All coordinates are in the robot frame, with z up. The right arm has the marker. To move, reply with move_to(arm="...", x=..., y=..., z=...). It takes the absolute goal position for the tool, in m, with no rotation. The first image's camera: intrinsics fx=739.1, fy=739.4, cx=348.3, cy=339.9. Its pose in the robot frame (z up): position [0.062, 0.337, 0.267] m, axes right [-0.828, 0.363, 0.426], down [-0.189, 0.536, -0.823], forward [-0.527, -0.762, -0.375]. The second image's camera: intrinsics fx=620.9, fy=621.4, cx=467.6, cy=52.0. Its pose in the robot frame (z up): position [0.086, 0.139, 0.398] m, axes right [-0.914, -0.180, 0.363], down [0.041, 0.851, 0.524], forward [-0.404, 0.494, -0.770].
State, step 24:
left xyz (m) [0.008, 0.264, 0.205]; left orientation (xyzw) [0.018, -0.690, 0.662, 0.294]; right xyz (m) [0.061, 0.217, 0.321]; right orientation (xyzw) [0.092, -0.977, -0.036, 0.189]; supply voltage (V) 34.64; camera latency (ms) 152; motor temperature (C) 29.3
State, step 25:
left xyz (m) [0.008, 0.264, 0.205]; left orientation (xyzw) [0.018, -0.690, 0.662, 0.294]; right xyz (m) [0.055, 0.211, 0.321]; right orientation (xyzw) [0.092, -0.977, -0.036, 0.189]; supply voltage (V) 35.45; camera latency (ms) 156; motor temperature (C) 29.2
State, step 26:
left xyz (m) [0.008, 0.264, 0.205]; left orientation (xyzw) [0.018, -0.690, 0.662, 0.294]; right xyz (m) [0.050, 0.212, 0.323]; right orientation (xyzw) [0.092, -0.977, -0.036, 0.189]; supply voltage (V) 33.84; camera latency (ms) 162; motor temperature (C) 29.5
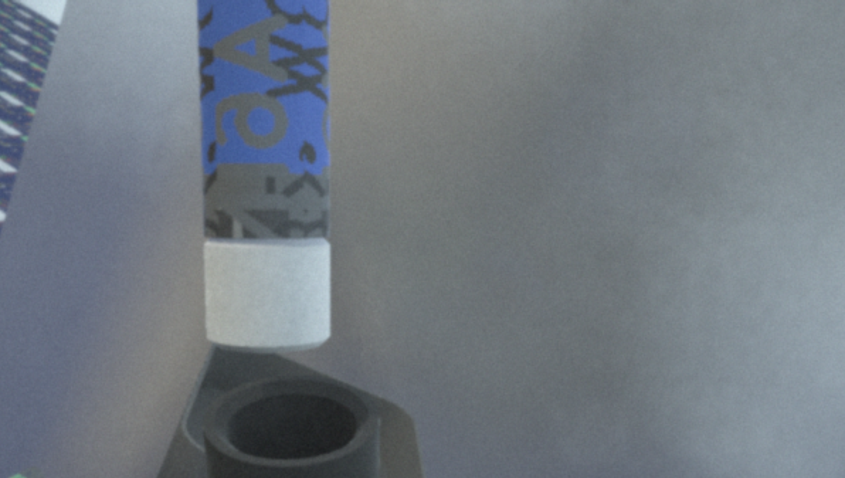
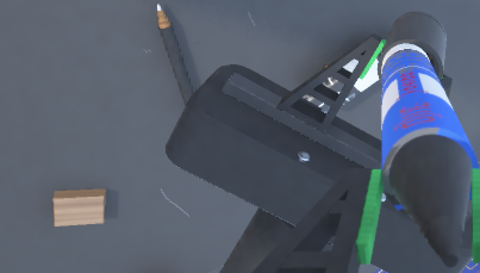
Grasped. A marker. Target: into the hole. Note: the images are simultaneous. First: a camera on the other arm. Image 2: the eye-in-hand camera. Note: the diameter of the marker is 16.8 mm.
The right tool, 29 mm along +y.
move_to(arm="right", x=0.050, y=0.241, z=0.323)
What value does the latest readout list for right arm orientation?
[0.092, -0.977, -0.036, 0.189]
